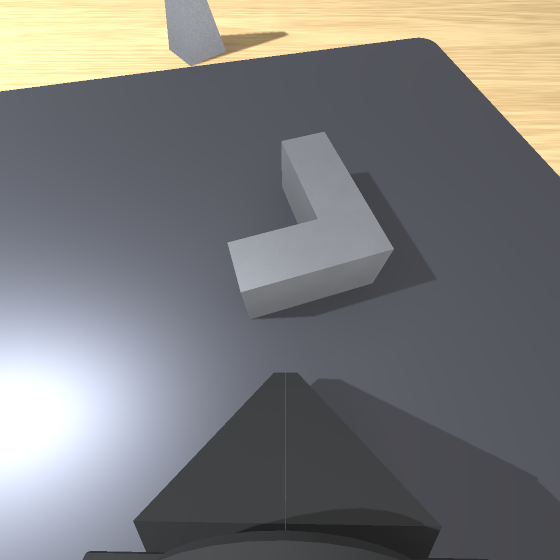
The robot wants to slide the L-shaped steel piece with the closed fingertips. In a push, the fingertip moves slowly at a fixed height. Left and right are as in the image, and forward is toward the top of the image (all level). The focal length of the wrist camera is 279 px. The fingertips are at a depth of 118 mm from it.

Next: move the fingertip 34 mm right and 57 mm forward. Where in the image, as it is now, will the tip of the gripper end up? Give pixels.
(350, 263)

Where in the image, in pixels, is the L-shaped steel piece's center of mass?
(312, 230)

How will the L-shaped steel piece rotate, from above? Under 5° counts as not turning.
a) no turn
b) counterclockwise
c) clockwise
b
